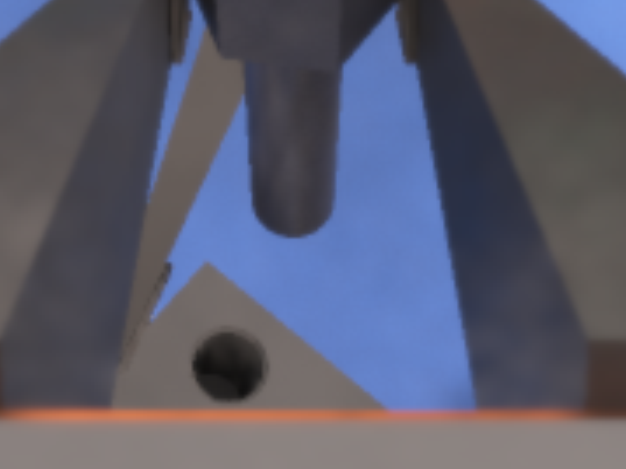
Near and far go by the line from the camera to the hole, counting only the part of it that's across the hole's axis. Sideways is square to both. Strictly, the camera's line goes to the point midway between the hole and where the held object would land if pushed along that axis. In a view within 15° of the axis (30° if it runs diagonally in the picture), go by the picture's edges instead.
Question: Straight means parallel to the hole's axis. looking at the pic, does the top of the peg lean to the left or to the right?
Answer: left
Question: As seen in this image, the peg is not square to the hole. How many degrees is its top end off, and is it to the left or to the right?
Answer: 9.0 degrees, to the left
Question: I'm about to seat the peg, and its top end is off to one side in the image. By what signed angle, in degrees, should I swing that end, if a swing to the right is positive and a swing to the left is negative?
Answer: 9.0°
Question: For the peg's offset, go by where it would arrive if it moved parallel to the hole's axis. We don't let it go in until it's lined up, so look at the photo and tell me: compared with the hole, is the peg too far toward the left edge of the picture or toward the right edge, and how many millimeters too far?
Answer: Toward the left edge, 2 mm
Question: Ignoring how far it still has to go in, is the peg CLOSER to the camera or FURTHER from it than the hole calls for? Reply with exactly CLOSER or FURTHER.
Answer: FURTHER
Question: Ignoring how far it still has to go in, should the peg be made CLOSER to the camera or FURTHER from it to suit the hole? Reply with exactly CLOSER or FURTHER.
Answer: CLOSER
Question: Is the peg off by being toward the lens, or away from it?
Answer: Away from the lens, 3 mm.
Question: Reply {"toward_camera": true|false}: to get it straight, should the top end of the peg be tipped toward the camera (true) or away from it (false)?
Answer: {"toward_camera": false}
